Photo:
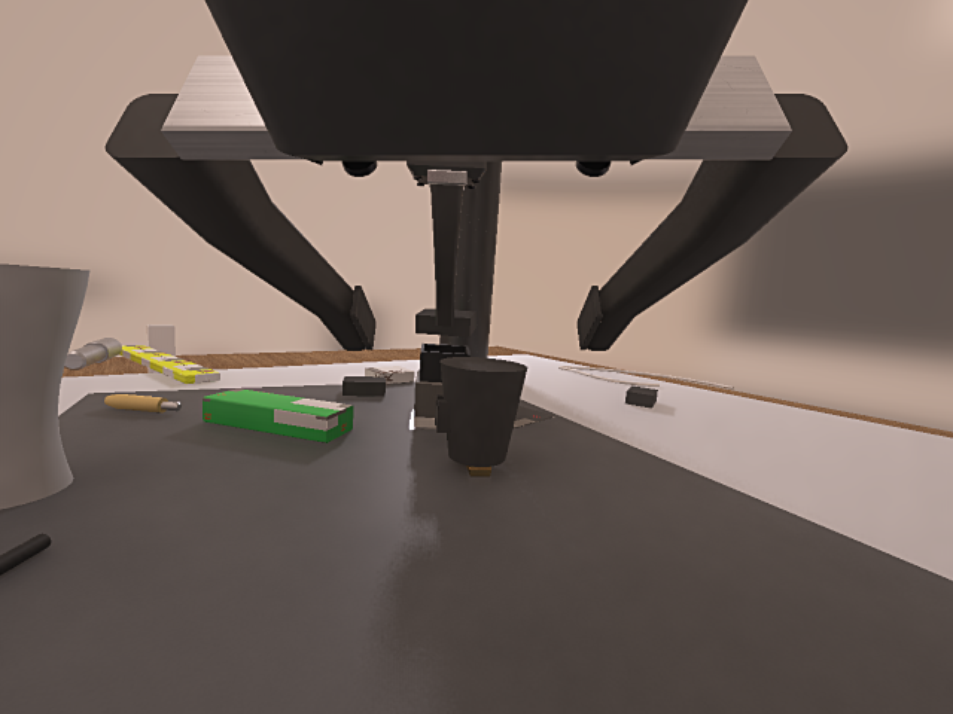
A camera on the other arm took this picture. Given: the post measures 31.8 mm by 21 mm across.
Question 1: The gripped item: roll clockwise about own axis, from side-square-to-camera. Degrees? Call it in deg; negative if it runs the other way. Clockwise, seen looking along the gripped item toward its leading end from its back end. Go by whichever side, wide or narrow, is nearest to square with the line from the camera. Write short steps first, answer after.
Across its leading end, its midline runs from (420, 329) to (472, 333)
Square to the camera, that would run from (419, 330) to (473, 331)
So it's rolled about 12° clockwise
So: 12

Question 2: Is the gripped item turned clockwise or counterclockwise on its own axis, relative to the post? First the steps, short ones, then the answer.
Across its leading end, its midline runs from (420, 329) to (472, 333)
Matched to the post, that would run from (419, 330) to (473, 331)
So it's rolled about 13° clockwise
So: Clockwise

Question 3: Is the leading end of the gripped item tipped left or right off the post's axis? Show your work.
Leading end at (446, 331)
10 mm back along its center line: (446, 316)
If it were straight, that would be at (447, 316)
The difference has a component of 0.7 px left
At about 1.55 px/mm, that's 0.7 / 1.55 = 0.5 mm
Its back end leans asin(0.5 / 10) = 3° that way, so its leading end points right
So: Right

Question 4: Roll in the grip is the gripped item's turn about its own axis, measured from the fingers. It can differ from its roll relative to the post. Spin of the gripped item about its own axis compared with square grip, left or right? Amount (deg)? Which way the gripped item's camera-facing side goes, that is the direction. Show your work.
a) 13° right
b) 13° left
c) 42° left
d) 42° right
Across its leading end, its midline runs from (420, 329) to (472, 333)
Square in the fingers, that would run from (419, 330) to (473, 331)
So it's rolled about 13° left
So: b
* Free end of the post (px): (445, 348)
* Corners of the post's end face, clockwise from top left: (421, 343), (468, 346), (470, 354), (420, 351)
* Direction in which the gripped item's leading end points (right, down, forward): [-0.04, 0.96, 0.28]
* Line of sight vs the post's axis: 75°
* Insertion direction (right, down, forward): [-0.08, 0.96, 0.28]
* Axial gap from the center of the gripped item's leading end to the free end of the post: 11.8 mm
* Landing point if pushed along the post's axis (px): (445, 348)
